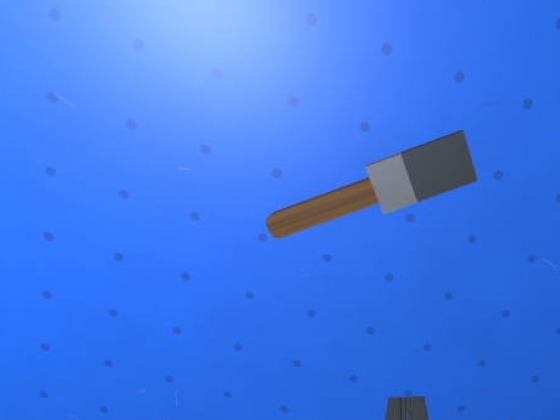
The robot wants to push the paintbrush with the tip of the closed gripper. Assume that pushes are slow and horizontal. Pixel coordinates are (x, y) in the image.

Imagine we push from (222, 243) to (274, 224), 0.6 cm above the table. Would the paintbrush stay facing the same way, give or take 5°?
Yes
